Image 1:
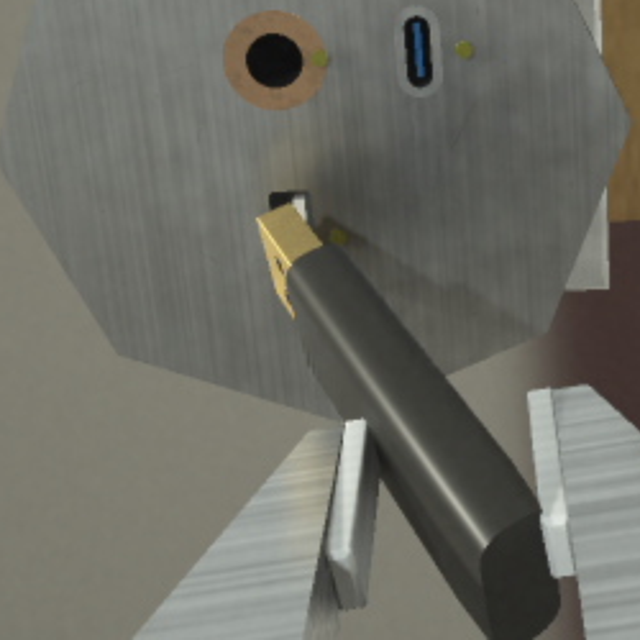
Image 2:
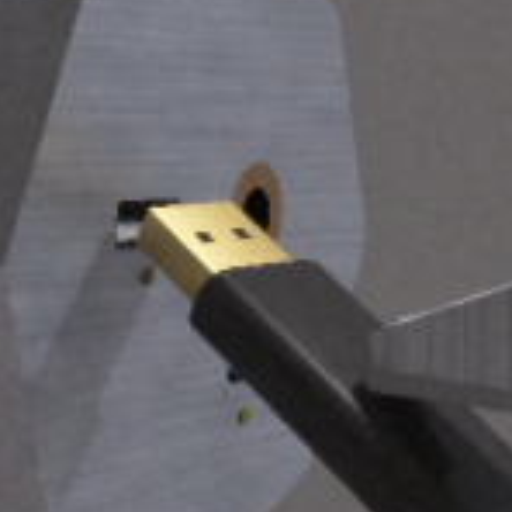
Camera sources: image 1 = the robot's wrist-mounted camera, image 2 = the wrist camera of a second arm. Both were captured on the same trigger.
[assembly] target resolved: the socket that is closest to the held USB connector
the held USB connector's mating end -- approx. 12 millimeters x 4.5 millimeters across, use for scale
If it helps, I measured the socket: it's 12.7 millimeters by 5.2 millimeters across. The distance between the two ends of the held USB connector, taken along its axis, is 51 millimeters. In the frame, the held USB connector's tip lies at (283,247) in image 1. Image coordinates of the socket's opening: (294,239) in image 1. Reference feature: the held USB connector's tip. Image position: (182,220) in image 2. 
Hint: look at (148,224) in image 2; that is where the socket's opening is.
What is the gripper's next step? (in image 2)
Tilt the held USB connector's rear end 31 degrees up in the image and 10 degrees farther from the camera, pivoting on its tip. Turn it 7 degrees clockwise, as seen from its rear end. Shift the held USB connector 0.7 mm down in the image and 0.6 mm closer to the camera. Then push it straight in.

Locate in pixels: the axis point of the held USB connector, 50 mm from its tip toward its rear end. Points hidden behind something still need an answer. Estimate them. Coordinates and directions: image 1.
(512,570)

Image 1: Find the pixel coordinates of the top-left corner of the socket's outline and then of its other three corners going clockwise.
(267,192), (310,190), (319,284), (278,286)

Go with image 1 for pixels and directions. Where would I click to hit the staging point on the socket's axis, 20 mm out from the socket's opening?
(265,323)

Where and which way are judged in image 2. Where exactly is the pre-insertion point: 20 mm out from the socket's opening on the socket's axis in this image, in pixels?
(319,243)

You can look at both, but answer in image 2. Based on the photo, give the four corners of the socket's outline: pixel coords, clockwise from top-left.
(117,201), (181,197), (178,246), (114,251)

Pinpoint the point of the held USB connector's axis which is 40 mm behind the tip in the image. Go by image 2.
(435,473)

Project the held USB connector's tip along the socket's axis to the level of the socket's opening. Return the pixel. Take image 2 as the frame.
(152,217)

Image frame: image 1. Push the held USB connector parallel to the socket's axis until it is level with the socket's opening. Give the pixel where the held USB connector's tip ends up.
(288,234)

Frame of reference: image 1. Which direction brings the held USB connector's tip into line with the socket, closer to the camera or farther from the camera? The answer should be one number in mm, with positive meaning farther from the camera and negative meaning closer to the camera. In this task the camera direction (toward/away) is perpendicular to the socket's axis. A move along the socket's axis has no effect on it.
0.4
